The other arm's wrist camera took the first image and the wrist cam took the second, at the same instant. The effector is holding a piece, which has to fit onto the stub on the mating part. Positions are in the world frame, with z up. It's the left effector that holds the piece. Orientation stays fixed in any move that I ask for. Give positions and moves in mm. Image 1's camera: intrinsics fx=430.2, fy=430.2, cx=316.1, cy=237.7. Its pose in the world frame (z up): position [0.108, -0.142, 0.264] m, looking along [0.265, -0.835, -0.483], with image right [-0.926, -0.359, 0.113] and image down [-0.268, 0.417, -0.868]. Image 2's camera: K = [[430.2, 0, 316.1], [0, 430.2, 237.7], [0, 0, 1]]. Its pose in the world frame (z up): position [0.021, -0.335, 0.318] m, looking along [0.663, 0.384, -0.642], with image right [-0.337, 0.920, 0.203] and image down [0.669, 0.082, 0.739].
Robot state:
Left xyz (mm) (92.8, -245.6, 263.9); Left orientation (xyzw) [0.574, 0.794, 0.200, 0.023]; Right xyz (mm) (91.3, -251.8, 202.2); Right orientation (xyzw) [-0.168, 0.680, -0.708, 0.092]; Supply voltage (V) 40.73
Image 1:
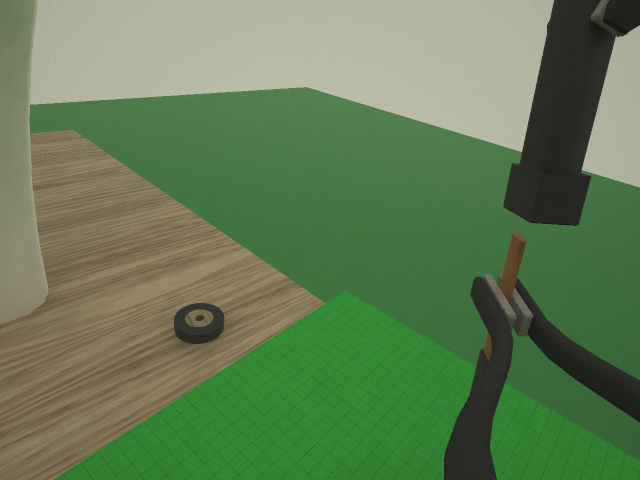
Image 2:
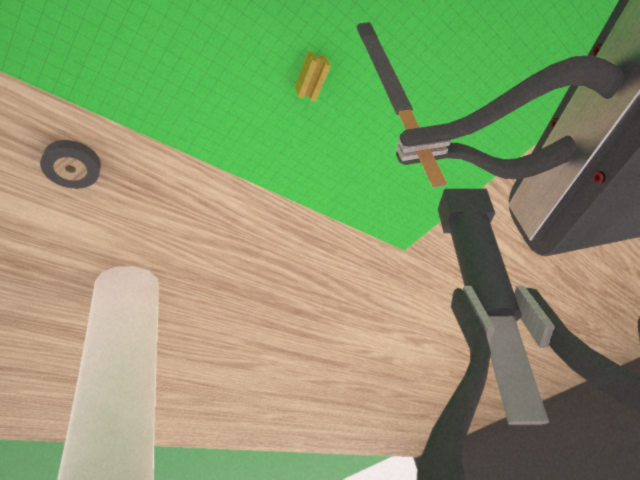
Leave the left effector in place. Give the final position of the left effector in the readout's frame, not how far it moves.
(92.8, -245.6, 263.9)
